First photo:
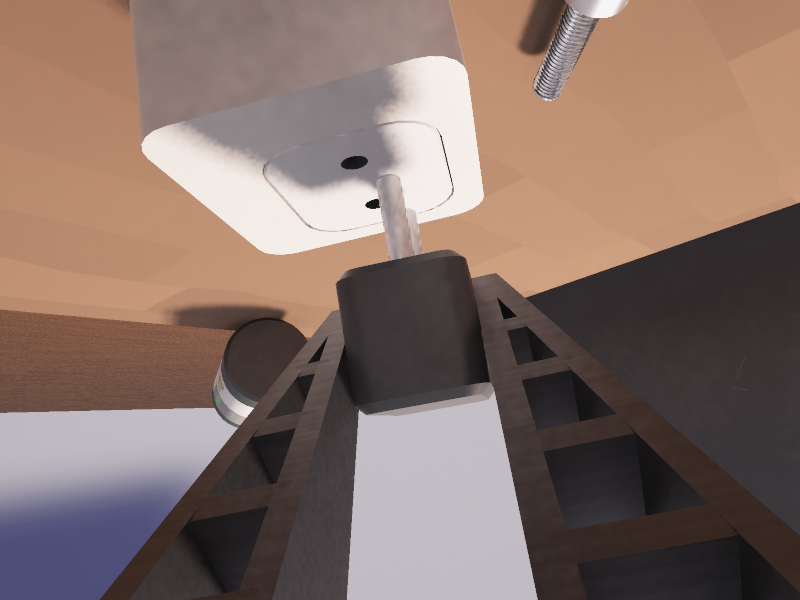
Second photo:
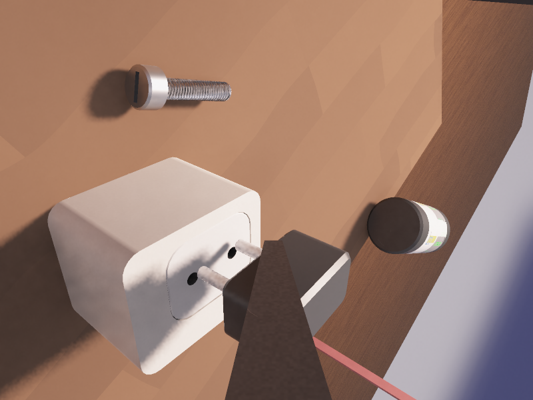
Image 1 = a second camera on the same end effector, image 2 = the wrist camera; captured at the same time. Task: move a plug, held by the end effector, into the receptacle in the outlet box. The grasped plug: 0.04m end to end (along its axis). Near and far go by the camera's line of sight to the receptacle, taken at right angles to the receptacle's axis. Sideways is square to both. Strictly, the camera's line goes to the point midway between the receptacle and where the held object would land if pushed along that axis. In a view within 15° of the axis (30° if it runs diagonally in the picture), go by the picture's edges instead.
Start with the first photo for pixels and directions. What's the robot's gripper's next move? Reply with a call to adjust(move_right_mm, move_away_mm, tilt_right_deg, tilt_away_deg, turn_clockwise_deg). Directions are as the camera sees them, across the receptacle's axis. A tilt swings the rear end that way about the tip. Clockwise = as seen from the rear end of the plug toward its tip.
adjust(-5.2, 0.3, 1, -4, 0)

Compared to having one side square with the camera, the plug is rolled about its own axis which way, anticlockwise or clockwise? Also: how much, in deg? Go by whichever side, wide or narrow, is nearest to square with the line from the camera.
6° anticlockwise

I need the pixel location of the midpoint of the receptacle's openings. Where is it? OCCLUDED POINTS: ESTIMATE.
[366, 184]

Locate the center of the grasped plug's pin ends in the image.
[396, 195]

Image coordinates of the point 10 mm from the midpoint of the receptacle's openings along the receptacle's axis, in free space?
[375, 233]

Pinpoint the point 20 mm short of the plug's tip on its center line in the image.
[415, 298]

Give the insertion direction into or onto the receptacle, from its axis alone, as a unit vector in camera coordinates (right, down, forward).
[-0.18, -0.95, 0.26]

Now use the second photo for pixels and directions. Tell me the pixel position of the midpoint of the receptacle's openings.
[213, 265]

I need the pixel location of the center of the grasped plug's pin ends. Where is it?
[220, 257]

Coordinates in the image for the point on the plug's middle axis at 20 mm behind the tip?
[267, 281]

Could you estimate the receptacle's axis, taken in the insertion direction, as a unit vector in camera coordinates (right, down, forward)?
[-0.76, -0.33, 0.56]

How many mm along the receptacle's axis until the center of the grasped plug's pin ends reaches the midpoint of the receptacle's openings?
3.5 mm

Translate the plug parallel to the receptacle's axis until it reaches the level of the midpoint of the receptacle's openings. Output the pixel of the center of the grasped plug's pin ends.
[213, 252]

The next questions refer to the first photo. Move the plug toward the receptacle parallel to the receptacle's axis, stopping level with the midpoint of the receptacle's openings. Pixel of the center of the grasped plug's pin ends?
[393, 178]

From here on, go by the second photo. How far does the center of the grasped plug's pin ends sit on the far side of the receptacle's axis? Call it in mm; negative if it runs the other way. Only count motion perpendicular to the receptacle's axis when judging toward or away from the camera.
-3.8

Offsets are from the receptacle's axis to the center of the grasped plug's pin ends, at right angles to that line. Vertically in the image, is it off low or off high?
High
